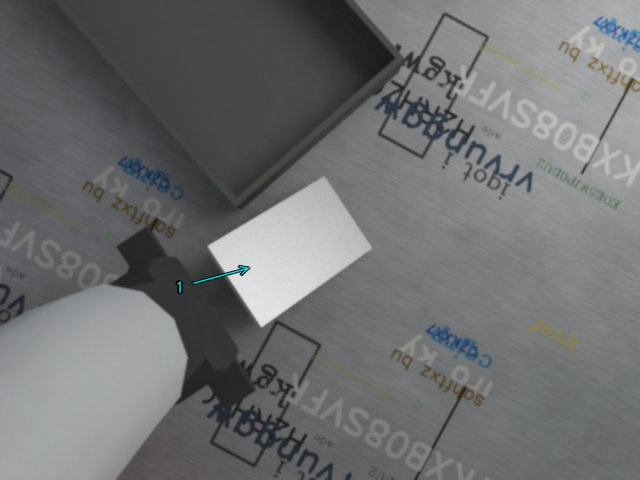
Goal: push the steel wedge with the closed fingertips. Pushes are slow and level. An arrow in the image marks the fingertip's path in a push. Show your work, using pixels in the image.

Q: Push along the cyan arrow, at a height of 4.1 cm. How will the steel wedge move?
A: Center of mass: (277, 258)
Path: (193, 283) to (248, 268)
Looking along the push, its line passes 0.1 cm right of the center of mass.
That leaves almost no lever to turn it.
Answer: It slides along with almost no turn.
